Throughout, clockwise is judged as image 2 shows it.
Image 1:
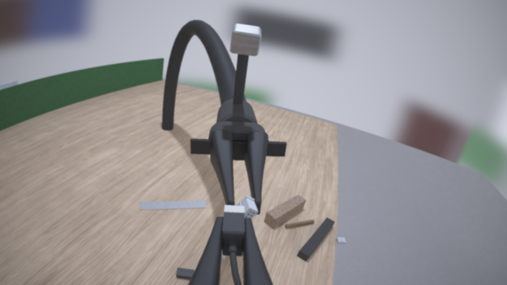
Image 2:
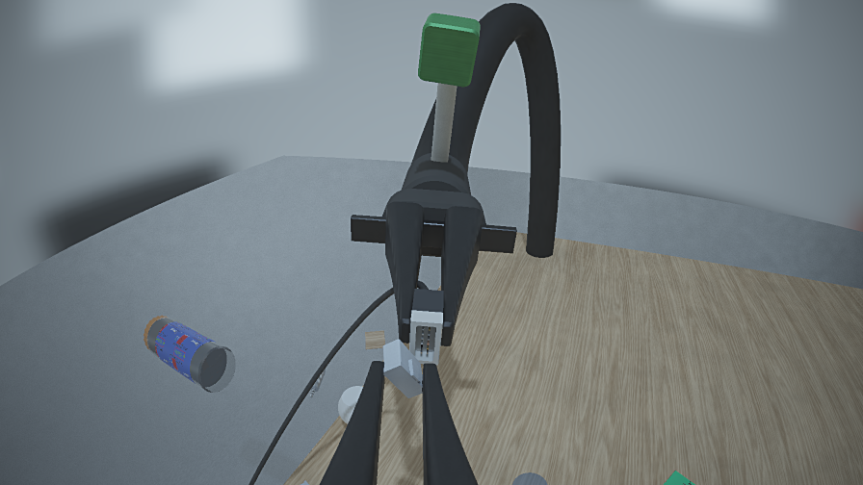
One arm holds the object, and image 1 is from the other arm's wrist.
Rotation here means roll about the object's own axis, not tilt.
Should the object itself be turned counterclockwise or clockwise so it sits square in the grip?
clockwise
